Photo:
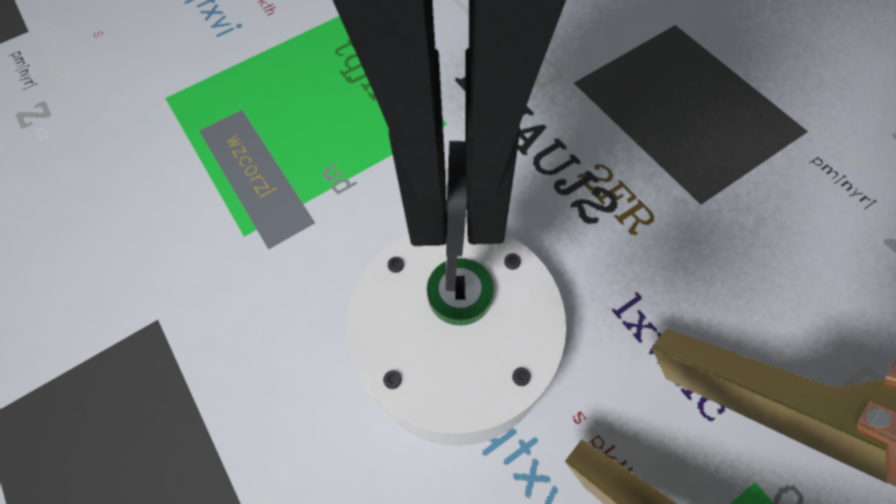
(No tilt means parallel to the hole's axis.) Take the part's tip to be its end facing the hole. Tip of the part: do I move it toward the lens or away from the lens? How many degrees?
Away from the lens, 5°
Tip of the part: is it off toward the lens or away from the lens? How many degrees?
Toward the lens, 5°
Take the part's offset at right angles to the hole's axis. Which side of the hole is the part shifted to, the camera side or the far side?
The camera side, 3.6 mm.
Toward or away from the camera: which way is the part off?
Toward the camera
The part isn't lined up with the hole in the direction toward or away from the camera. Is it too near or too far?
Too near
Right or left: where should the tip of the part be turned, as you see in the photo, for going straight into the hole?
right
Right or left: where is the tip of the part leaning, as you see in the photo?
left
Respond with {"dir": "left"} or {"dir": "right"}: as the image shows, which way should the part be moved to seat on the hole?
{"dir": "right"}
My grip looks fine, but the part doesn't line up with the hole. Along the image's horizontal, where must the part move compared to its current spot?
To the right of it.
